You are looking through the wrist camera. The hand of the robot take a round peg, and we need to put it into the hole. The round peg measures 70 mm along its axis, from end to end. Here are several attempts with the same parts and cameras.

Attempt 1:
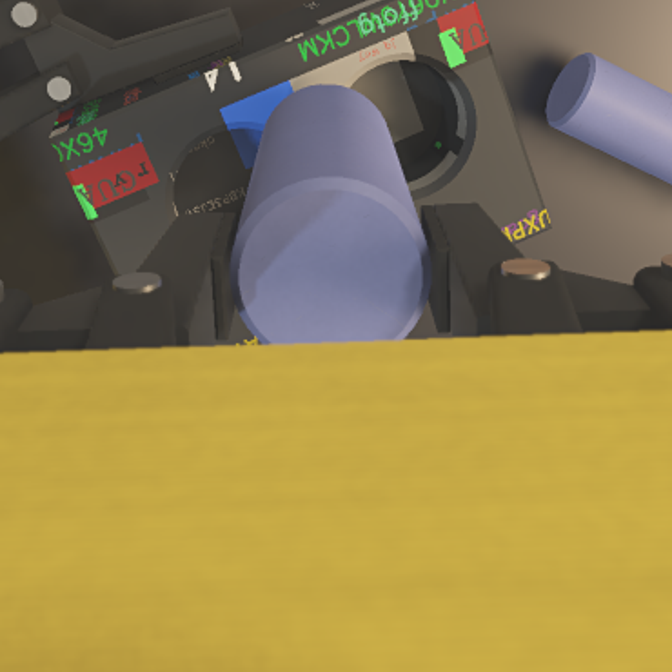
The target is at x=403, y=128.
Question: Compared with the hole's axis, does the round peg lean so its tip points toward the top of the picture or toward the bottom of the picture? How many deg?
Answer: 0 degrees
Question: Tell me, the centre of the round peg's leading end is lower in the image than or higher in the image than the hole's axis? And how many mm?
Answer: Lower, 1.6 mm
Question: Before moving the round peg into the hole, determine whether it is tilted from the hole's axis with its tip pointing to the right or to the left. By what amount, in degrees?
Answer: Right, 9 degrees
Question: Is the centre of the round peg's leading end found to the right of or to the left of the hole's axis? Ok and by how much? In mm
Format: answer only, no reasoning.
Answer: Left, 16.1 mm
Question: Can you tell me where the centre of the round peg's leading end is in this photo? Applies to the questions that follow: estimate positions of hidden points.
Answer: x=325, y=146
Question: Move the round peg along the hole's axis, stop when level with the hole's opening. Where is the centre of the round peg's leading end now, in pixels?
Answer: x=320, y=139

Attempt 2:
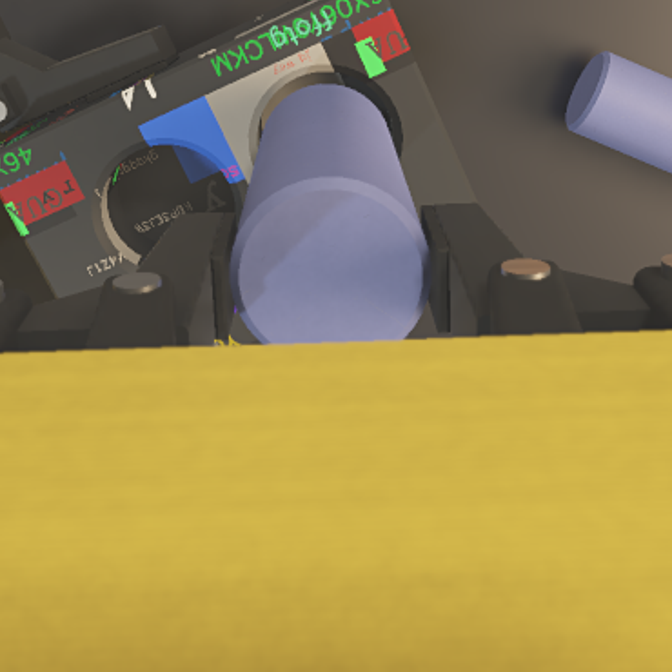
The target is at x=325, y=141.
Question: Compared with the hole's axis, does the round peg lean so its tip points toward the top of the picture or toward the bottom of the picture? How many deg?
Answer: 0 degrees
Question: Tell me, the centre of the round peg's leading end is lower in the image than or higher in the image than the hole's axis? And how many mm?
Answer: 0.0 mm
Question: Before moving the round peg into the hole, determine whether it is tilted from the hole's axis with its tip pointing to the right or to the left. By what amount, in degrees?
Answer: 0 degrees
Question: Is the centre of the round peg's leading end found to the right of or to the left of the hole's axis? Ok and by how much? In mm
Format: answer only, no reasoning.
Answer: 0.0 mm
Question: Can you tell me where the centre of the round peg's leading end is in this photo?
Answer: x=325, y=146
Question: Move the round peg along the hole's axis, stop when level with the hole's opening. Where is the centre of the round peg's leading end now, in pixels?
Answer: x=325, y=141
